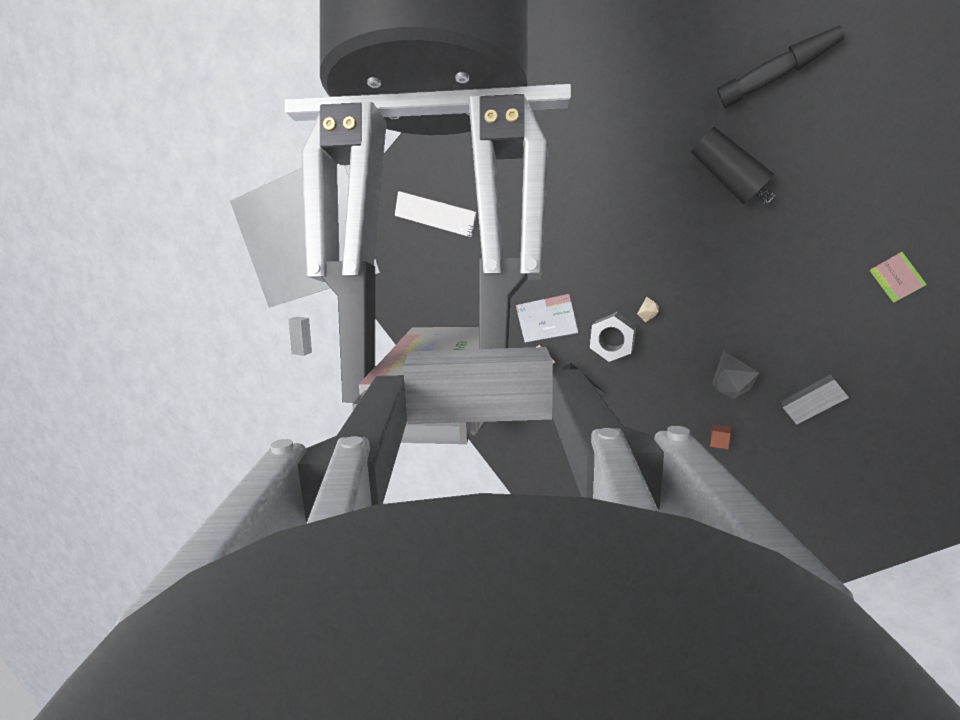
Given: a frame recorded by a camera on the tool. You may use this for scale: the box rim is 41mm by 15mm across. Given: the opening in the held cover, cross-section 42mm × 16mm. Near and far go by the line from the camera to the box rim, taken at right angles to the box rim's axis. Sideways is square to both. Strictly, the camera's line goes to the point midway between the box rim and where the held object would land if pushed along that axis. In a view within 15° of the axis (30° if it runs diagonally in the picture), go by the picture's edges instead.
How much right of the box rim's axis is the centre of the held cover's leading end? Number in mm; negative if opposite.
+14.6
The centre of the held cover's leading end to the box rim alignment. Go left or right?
left
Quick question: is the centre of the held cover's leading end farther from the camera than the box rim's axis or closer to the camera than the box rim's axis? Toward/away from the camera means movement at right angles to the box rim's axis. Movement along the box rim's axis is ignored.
closer
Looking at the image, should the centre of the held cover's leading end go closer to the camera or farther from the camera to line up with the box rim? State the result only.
farther
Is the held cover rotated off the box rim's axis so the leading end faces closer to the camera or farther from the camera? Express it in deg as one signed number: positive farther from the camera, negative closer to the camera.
+3
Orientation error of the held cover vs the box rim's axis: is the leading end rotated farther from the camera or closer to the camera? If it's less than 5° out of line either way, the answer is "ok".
ok
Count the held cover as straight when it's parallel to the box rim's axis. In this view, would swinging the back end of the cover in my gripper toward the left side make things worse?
No
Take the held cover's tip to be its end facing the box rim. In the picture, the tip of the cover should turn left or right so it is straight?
right
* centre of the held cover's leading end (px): (478, 376)
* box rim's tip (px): (409, 424)
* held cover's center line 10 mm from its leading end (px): (478, 386)
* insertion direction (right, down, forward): [0.11, -0.30, 0.95]
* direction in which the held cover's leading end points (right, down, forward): [-0.01, -0.30, 0.95]
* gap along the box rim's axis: 4.1 mm
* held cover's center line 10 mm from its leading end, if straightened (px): (474, 386)
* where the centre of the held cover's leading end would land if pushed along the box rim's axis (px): (479, 372)
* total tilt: 7°
